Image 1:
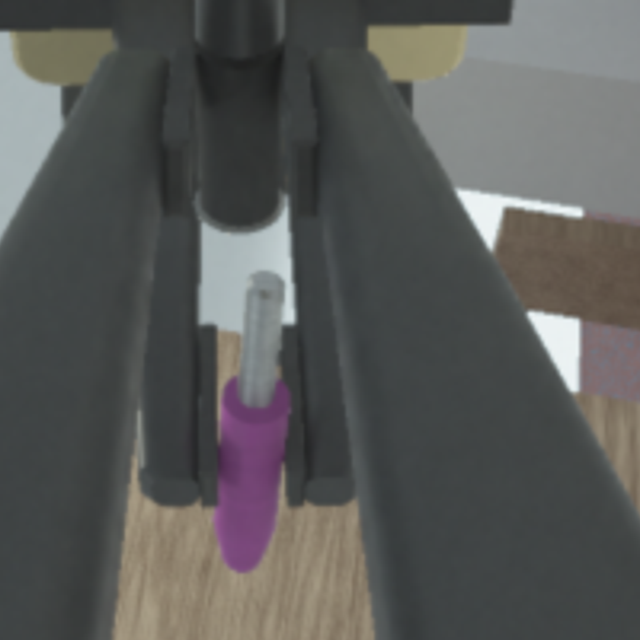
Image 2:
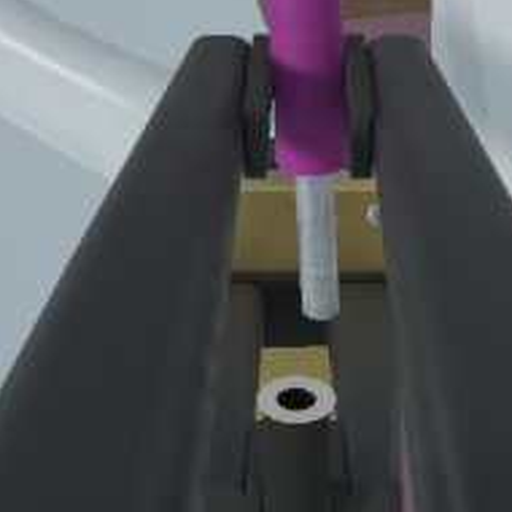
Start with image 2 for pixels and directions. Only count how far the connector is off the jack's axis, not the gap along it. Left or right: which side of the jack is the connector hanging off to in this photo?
right
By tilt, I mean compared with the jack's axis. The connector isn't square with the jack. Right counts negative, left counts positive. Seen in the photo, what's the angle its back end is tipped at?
3°
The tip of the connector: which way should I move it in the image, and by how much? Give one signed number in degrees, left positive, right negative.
3°
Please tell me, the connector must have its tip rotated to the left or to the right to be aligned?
To the left.
